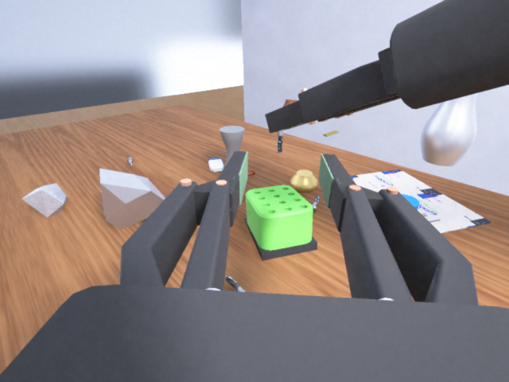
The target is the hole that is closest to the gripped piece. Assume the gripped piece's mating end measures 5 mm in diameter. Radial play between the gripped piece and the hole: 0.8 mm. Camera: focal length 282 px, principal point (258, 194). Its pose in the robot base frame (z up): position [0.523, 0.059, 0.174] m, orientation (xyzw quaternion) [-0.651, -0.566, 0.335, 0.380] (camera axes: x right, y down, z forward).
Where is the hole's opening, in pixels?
(276, 195)

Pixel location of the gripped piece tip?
(279, 152)

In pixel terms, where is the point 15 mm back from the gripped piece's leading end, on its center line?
(280, 135)

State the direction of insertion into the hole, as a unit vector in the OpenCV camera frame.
[0.04, 0.92, 0.39]

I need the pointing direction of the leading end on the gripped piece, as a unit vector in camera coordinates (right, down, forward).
[0.00, 0.93, 0.37]

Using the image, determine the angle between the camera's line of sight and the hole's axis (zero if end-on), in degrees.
66.6°

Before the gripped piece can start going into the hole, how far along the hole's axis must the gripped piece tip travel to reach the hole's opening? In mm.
44.6 mm

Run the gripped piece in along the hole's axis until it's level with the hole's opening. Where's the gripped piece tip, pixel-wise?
(280, 197)

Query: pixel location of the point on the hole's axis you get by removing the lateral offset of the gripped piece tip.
(276, 151)

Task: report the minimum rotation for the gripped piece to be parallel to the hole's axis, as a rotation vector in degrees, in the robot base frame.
[2, 1, 0]

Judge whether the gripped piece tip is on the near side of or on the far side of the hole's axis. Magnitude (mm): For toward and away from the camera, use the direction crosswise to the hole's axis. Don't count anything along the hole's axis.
Can't tell exactly from this view: somewhere between 6.0 mm to the near side and 5.0 mm to the far side. I'd look again from closer, or from another side.

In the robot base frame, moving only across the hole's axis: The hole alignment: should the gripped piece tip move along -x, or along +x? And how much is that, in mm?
Unclear from this view: probably between 11.0 mm -x and 1.0 mm -x. A closer look or another angle would help.

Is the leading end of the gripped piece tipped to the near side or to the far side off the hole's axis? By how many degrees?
Can't tell exactly from this view: somewhere between 21.0° to the near side and 11.0° to the far side. A closer look or another angle would help.

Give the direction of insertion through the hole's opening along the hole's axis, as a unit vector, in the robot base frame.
[0.11, 0.02, -0.99]

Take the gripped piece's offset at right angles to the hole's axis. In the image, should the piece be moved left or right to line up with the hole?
Left

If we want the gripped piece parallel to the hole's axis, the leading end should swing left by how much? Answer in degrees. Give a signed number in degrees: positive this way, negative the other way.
-1.9
